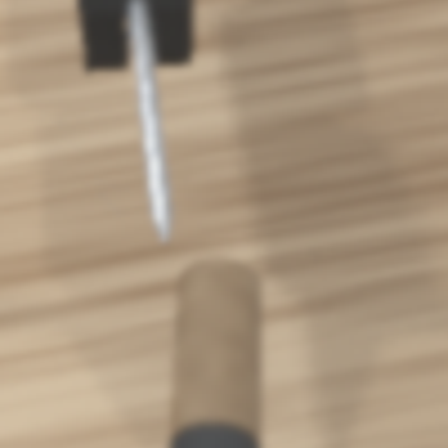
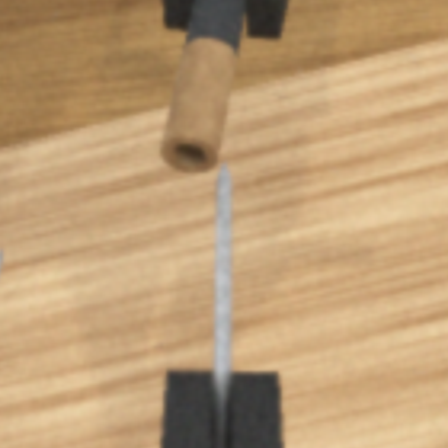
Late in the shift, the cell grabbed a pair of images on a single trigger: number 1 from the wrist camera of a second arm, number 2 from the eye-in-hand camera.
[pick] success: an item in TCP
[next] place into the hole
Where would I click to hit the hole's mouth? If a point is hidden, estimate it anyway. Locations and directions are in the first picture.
[219, 285]
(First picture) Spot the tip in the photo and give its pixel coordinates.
[165, 243]
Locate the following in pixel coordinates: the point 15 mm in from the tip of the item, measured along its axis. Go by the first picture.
[149, 108]
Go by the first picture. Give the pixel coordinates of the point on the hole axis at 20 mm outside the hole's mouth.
[224, 115]
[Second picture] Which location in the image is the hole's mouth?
[189, 155]
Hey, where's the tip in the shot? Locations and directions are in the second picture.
[224, 162]
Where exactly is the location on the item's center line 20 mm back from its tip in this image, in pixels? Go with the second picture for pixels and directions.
[223, 310]
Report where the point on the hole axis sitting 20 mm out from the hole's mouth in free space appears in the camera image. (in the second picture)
[158, 302]
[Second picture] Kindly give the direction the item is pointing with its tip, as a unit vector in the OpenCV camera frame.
[0.07, -0.74, 0.67]
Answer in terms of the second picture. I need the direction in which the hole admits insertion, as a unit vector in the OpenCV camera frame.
[0.20, -0.77, 0.60]
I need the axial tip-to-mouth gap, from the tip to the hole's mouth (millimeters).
2
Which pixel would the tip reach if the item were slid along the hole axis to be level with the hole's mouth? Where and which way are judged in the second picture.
[227, 147]
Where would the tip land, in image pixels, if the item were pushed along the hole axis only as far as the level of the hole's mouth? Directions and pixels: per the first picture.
[164, 264]
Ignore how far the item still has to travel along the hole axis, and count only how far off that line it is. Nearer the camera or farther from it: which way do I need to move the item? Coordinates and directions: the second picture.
Farther from it.
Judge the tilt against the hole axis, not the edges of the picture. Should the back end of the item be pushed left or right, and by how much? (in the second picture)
Left, 7°
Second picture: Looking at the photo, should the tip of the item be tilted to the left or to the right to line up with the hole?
To the right.
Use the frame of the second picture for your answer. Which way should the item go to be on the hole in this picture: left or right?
left
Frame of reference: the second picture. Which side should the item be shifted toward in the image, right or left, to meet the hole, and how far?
Left, 4 mm
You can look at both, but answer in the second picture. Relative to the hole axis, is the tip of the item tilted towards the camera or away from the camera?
Away
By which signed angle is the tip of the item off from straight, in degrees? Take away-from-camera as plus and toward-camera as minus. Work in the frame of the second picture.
+5°
